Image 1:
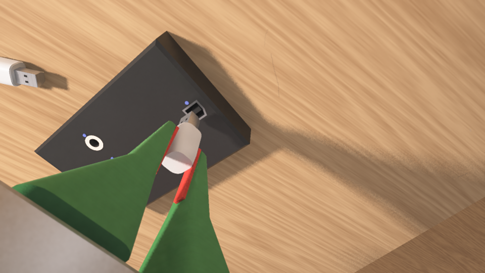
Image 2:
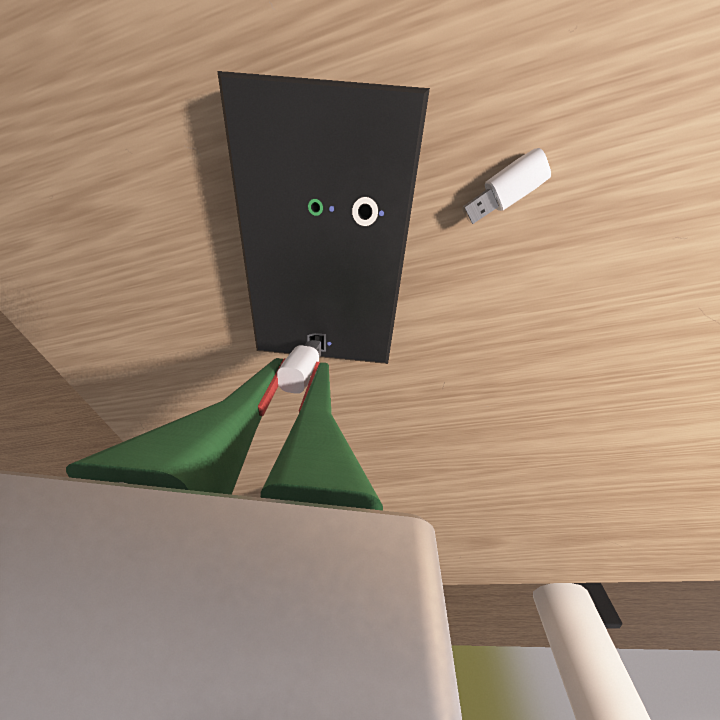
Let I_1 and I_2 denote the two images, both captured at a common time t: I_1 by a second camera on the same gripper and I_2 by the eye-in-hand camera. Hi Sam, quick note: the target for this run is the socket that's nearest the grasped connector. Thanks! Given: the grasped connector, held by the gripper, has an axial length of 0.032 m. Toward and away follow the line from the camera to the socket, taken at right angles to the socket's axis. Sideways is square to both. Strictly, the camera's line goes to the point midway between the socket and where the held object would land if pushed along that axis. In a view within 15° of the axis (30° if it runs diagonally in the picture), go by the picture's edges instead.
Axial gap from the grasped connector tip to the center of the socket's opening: 7.0 mm
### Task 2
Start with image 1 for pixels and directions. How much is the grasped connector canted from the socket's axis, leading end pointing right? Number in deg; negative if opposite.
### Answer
-4
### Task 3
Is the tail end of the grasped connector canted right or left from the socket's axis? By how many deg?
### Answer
Right, 4°
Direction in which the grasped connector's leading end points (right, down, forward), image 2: [0.16, -0.47, 0.87]
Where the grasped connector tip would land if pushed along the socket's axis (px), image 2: [316, 340]
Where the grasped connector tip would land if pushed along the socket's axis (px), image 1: [194, 112]
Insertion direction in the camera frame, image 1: [0.07, -0.54, 0.84]
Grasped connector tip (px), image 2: [314, 347]
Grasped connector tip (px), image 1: [191, 119]
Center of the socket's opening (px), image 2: [316, 342]
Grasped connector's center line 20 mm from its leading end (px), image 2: [300, 366]
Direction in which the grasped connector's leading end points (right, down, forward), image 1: [0.06, -0.63, 0.77]
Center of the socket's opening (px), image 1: [195, 111]
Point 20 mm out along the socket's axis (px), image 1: [186, 131]
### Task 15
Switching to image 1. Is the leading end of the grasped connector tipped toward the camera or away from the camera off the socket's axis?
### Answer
Toward
